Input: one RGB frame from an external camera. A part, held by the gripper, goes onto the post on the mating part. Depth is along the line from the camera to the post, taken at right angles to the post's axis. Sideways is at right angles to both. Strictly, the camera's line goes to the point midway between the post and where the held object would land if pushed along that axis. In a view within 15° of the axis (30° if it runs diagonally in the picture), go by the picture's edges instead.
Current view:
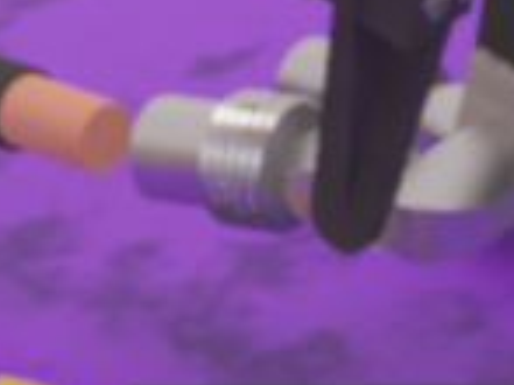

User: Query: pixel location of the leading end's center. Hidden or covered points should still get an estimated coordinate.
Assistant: [161, 147]
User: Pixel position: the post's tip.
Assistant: [106, 138]
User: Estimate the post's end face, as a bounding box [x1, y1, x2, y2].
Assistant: [79, 102, 133, 174]
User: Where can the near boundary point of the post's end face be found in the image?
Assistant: [82, 130]
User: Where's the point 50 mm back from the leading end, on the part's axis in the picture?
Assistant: [383, 178]
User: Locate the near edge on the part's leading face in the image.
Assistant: [130, 136]
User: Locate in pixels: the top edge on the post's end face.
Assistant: [119, 103]
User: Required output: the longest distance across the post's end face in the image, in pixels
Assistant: 75 px
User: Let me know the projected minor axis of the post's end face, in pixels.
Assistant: 50 px
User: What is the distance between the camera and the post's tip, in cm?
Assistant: 66.6 cm
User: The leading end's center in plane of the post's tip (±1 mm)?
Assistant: no
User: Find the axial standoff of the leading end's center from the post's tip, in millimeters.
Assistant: 12 mm
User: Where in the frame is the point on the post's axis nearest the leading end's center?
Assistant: [153, 154]
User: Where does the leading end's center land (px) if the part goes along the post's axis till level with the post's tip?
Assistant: [114, 131]
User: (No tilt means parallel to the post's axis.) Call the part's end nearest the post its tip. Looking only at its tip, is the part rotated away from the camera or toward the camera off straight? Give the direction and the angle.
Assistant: Toward the camera, 5°
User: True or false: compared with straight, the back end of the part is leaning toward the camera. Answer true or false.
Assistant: false
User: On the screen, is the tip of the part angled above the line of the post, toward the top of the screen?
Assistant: No
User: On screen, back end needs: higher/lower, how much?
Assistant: Lower, 9°
